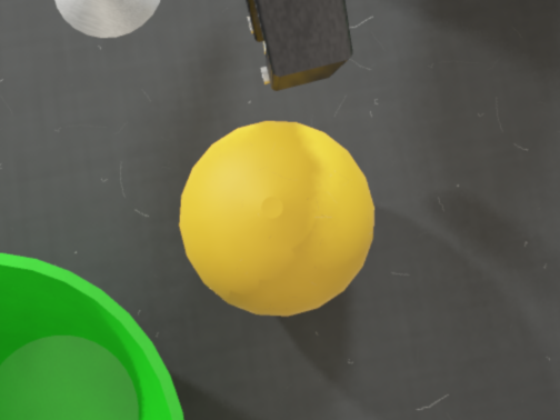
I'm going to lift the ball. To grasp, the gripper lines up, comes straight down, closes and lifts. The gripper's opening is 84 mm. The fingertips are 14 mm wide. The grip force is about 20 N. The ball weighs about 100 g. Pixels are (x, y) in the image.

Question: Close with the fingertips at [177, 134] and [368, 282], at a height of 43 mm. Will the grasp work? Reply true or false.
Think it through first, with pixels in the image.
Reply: Way in: clear.
The fingers overlap it by 26 mm from their tips.
Width at the pads: 66 mm
Once gripped, the pads press on it about 10° from head-on.
Weight: about 100 g
Center of mass: [277, 218], 1 mm horizontally from the middle of where it's gripped
The pads can hold that.
Answer: true
